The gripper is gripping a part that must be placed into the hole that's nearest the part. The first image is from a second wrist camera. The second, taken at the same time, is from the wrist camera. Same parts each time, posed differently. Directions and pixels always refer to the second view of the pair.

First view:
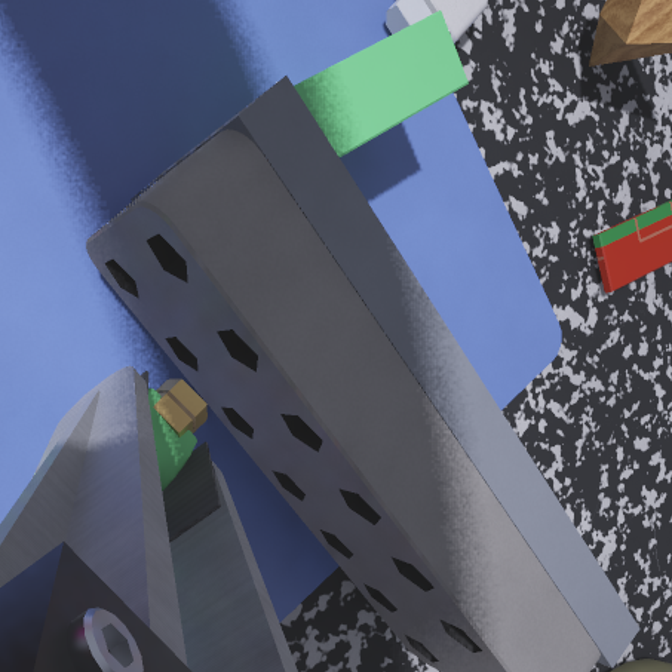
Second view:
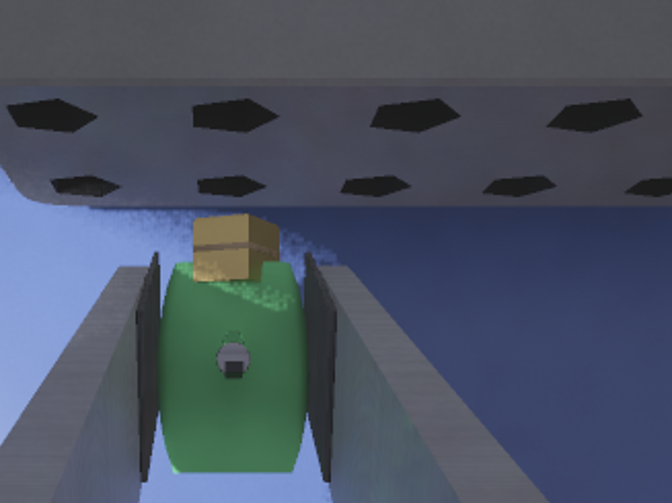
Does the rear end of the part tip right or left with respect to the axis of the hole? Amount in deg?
0 deg

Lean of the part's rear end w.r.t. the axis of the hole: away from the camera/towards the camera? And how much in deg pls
0 deg

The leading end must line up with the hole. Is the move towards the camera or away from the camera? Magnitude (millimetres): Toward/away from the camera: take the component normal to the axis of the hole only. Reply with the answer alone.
0 mm

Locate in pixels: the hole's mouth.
[232, 116]

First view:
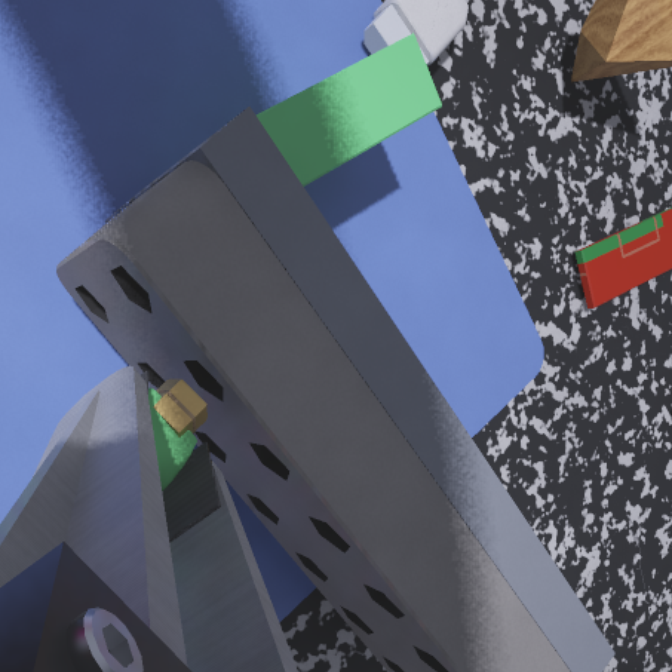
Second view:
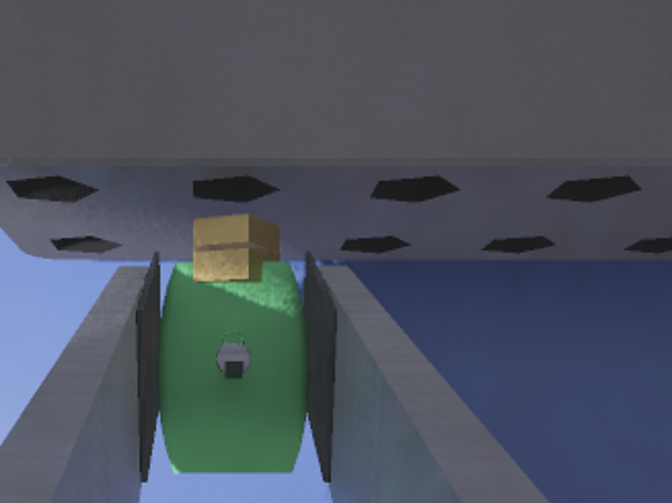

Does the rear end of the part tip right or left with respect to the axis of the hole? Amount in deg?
0 deg

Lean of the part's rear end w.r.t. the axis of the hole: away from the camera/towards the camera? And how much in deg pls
0 deg

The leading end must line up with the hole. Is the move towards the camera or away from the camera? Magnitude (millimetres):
2 mm away

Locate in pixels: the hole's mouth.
[232, 189]
